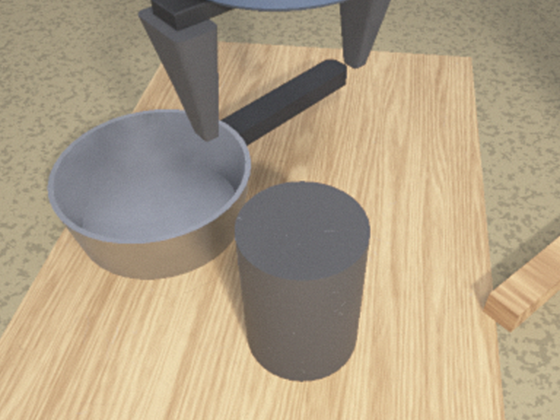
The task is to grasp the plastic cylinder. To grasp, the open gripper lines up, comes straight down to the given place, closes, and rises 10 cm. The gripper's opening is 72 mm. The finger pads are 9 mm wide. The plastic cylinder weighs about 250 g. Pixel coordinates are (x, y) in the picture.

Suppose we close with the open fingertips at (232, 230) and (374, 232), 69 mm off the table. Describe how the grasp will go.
It's held firmly, and lifts cleanly.
